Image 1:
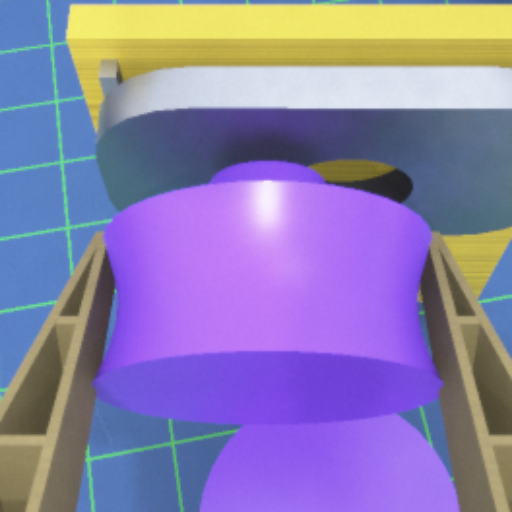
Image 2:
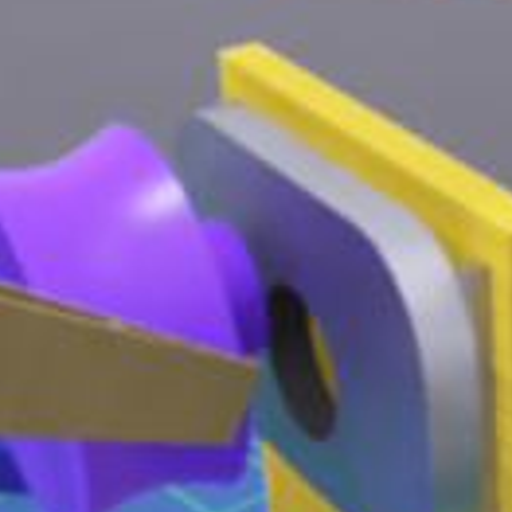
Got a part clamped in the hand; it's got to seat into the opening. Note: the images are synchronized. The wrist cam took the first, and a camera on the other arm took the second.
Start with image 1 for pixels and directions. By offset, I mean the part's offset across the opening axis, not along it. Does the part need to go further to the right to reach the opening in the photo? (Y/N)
Y

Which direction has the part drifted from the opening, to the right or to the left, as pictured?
It has drifted to the left.

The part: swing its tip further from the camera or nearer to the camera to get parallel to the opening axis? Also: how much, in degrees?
further, 3 deg

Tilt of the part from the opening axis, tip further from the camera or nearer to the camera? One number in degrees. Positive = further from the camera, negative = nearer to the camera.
-3

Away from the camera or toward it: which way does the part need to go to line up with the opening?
away

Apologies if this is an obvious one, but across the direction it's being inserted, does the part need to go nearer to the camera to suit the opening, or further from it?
further
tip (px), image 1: (267,185)
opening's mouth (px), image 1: (346,190)
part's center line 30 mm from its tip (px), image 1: (267,350)
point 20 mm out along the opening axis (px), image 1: (351,290)
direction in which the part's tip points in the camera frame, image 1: [0.00, -0.88, 0.47]
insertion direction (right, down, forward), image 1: [0.00, -0.86, 0.51]
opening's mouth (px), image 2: (299,362)
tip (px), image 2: (237,287)
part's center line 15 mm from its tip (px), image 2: (149,315)
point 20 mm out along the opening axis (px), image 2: (177,397)
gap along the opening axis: 3 mm
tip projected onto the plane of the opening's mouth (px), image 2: (253,283)
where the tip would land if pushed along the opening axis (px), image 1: (267,172)

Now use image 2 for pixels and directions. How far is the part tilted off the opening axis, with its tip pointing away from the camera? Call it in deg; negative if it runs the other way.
-1

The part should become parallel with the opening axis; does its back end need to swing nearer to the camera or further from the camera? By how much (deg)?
nearer, 1 deg
